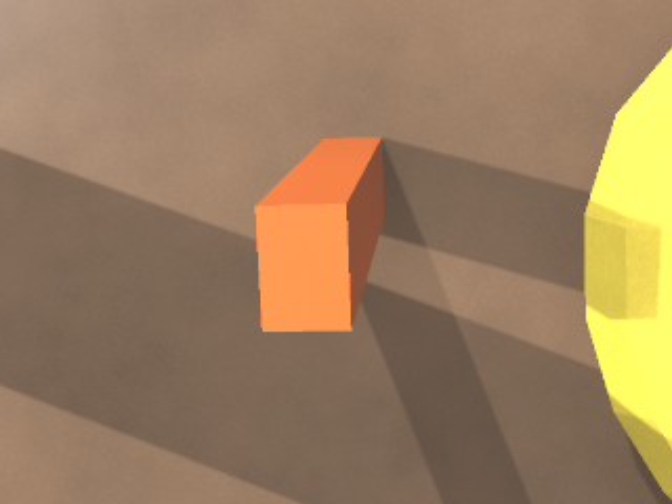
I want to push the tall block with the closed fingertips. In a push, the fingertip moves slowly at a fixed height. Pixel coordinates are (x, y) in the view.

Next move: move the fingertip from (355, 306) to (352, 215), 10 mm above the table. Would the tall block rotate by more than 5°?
No
